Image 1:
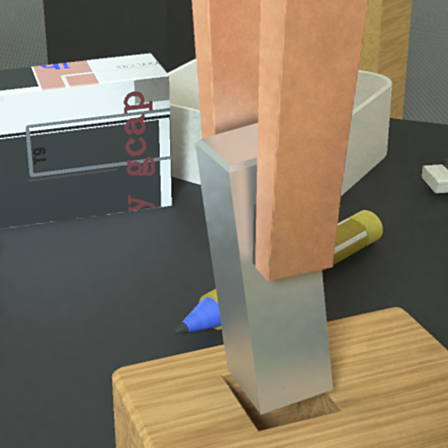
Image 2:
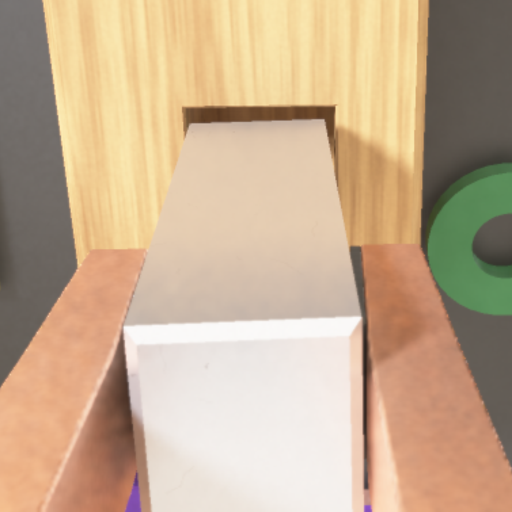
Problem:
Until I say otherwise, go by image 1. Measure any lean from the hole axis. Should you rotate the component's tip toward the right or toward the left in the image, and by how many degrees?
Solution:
Toward the left, 7°
